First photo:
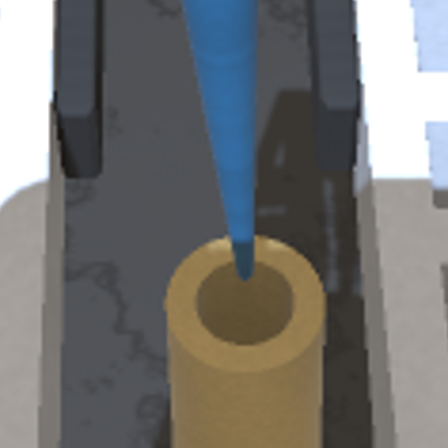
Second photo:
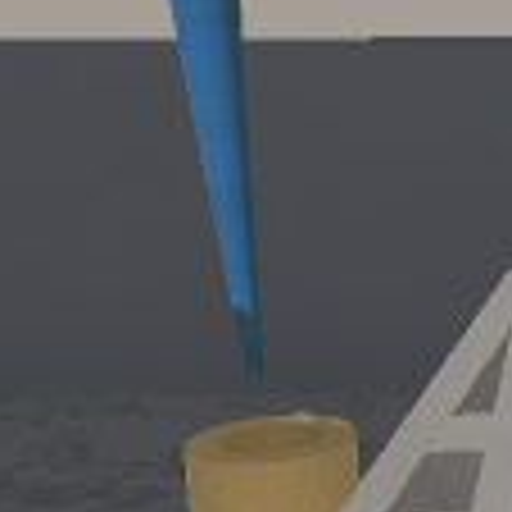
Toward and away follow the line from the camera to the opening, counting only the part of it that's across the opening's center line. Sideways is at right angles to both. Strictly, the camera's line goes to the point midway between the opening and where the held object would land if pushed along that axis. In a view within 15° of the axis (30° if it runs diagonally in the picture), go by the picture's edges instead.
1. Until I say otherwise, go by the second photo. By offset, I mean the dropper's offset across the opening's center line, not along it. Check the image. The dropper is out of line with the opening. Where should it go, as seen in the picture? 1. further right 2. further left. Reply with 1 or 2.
1

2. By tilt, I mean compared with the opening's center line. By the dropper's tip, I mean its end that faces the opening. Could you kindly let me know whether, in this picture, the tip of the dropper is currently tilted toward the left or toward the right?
The tip is tilted toward the right.

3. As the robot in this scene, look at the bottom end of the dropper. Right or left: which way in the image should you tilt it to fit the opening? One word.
left

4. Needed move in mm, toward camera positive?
-1 mm

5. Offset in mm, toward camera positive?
1 mm
